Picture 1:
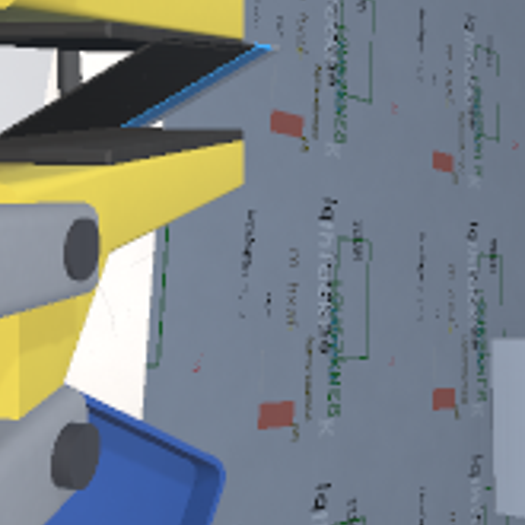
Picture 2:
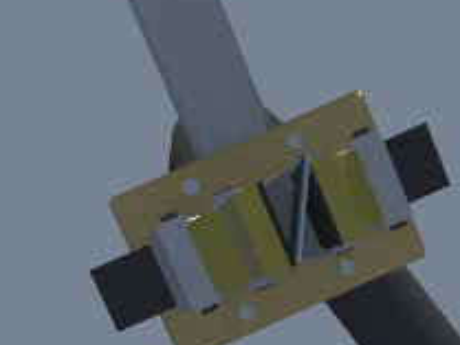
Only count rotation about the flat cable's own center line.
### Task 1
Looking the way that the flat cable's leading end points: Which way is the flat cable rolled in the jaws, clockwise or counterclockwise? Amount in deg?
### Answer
29° counterclockwise
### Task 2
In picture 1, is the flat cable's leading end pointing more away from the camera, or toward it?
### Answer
Away
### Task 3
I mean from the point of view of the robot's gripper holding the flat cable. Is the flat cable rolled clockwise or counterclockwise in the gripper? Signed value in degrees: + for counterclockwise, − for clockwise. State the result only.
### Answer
29
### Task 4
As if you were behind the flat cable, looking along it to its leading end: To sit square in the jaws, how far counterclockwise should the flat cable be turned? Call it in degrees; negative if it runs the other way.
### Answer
-29
